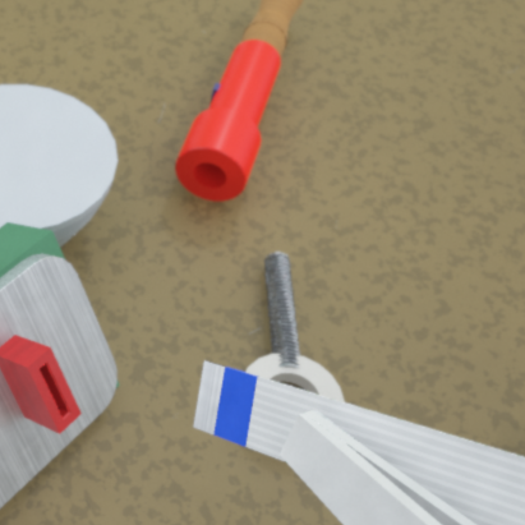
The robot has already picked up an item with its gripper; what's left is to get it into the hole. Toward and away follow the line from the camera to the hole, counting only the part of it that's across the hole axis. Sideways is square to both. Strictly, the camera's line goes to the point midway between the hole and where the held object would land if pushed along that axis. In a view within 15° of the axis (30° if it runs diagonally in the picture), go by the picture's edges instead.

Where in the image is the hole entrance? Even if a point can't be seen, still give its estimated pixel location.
(55, 391)
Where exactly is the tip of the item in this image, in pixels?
(200, 393)
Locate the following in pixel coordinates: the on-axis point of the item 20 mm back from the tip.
(311, 431)
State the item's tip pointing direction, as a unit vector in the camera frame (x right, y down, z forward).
[-0.66, -0.12, 0.74]
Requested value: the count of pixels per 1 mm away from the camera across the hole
4.2
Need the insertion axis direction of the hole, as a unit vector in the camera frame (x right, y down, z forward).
[-0.61, -0.11, 0.78]
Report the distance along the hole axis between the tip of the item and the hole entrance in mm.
27 mm
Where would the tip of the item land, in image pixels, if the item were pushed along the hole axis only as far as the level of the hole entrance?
(88, 354)
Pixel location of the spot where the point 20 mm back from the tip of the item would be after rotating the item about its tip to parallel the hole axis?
(306, 431)
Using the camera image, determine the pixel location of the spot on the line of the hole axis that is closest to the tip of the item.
(165, 437)
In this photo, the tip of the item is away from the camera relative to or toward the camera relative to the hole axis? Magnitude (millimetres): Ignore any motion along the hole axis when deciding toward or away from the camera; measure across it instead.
4 mm away
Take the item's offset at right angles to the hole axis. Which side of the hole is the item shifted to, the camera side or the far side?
The far side, 4 mm.
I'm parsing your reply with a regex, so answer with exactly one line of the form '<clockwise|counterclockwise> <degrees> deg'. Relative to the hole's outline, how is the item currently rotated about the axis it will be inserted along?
clockwise 39 deg
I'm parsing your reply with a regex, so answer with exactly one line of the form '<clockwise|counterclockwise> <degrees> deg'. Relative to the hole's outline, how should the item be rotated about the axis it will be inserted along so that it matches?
counterclockwise 39 deg
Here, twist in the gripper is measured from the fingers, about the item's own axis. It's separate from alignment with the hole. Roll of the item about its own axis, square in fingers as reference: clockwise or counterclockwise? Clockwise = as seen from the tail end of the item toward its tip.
Clockwise
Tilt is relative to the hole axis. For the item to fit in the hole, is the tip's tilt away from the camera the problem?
No
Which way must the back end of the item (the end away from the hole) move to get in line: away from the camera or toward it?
Toward it
